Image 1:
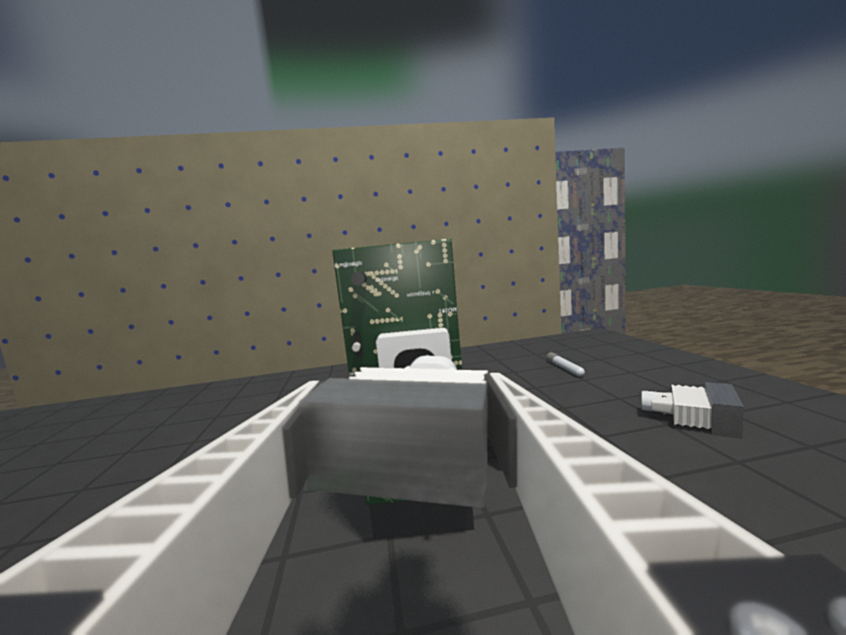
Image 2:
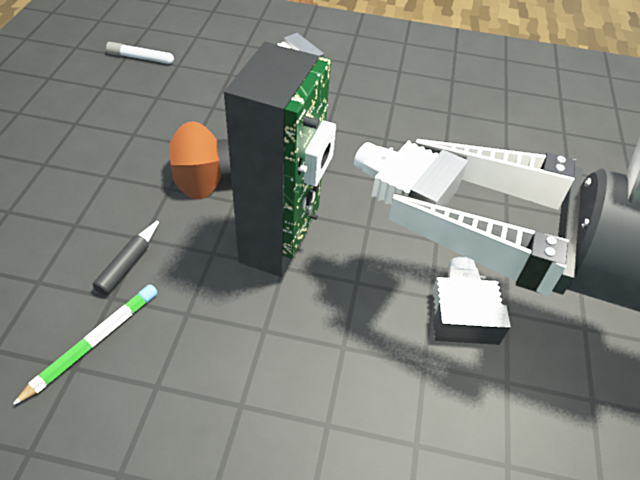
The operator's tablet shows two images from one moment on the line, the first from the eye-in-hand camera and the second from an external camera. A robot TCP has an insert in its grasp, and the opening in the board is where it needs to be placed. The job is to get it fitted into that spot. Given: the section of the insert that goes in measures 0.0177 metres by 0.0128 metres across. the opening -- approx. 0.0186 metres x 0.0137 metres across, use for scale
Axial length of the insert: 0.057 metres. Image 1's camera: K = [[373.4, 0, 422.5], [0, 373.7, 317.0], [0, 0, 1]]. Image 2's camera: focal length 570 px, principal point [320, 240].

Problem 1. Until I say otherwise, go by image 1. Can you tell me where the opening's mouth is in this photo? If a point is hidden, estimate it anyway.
[415, 364]
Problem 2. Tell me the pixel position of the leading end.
[433, 372]
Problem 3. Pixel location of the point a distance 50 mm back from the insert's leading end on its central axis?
[397, 437]
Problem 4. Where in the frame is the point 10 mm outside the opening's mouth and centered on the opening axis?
[415, 371]
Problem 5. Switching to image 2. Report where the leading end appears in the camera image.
[361, 154]
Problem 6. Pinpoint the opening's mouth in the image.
[325, 155]
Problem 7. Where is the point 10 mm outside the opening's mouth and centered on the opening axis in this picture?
[341, 160]
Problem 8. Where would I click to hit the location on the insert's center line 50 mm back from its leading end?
[436, 189]
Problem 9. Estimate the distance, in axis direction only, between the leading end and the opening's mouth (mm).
19.8 mm
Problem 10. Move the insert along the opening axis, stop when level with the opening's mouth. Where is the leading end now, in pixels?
[330, 145]
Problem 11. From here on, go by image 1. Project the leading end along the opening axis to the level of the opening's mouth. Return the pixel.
[431, 357]
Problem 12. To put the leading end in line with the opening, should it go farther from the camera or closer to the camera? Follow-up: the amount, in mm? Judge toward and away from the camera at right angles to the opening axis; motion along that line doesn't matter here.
Farther, 2.4 mm
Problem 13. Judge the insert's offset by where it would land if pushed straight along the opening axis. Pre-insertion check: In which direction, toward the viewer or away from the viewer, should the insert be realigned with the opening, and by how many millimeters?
Away from the viewer, 2.4 mm
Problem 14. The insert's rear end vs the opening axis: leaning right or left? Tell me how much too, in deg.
Left, 12.9°
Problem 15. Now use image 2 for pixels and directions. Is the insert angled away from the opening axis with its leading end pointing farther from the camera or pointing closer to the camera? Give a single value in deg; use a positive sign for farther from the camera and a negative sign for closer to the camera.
9.8
